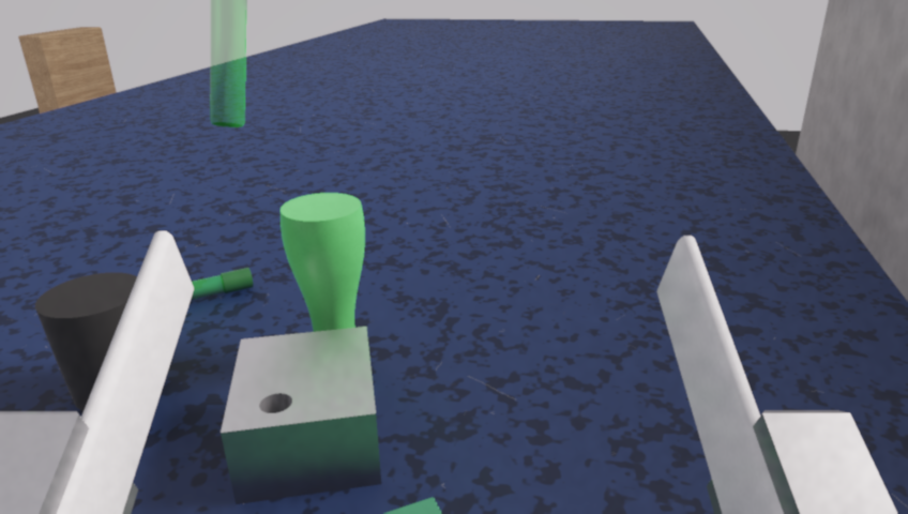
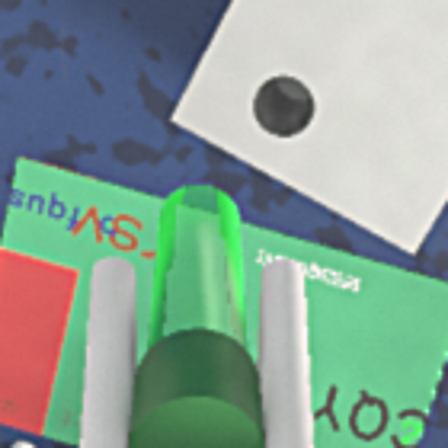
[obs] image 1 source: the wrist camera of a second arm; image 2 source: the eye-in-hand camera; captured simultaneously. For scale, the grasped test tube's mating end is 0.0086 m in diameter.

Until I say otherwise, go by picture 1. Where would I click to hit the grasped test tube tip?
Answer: x=227, y=124
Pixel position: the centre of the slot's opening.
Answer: x=275, y=403
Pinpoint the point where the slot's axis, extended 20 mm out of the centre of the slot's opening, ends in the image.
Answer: x=267, y=348
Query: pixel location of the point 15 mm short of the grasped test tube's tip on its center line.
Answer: x=228, y=65
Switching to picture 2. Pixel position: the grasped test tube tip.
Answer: x=198, y=220
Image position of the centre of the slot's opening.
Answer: x=283, y=106
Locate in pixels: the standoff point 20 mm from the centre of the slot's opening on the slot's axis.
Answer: x=266, y=138
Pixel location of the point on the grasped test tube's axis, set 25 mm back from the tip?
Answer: x=198, y=300
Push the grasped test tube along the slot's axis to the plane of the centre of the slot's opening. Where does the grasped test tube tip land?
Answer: x=294, y=59
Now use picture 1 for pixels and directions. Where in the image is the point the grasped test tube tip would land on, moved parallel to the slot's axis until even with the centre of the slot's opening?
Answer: x=270, y=389
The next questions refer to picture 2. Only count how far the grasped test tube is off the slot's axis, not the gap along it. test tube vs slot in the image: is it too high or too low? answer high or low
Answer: high
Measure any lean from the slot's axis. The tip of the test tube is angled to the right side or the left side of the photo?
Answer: It is angled to the left side.
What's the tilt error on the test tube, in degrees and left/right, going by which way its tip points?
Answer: 10.1° left
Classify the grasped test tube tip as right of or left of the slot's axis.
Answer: right
